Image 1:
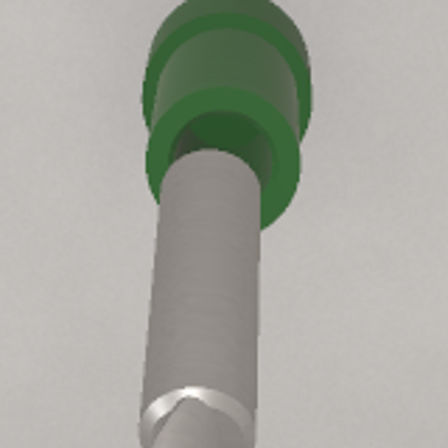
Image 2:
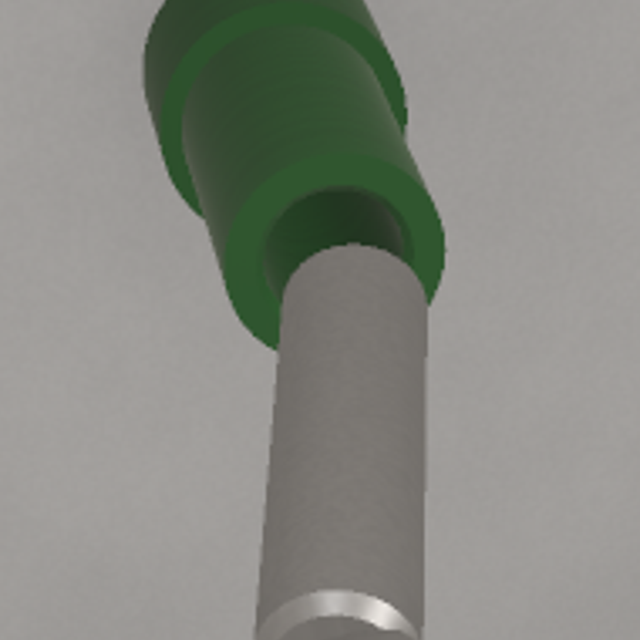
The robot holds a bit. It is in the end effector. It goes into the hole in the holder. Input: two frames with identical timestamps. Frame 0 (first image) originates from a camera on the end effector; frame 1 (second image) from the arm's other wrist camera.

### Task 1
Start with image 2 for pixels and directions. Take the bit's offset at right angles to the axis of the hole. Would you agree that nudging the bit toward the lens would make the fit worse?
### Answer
Yes
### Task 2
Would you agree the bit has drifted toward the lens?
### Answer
Yes
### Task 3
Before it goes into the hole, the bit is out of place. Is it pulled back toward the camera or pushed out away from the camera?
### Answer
Pulled back
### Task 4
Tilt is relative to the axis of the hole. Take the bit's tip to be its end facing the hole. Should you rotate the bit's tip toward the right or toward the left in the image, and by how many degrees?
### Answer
Toward the left, 12.5°
